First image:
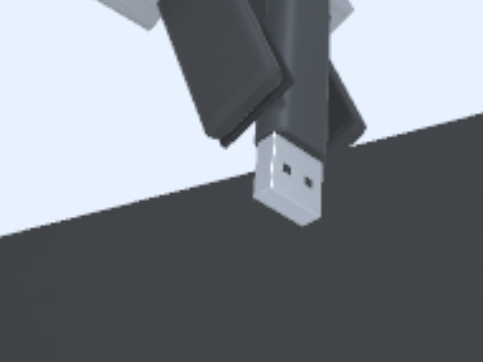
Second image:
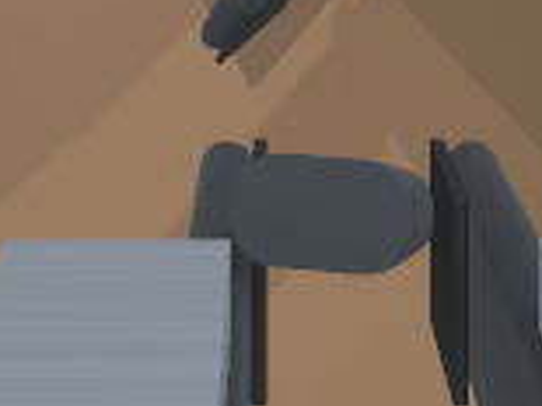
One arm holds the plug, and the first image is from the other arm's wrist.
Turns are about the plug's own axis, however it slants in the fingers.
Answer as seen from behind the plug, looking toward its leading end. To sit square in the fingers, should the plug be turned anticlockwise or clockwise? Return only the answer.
Anticlockwise
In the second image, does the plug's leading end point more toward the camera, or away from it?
Away
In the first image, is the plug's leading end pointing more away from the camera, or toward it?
Toward
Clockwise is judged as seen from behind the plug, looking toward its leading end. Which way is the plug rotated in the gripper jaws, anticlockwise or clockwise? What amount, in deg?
Clockwise, 5°
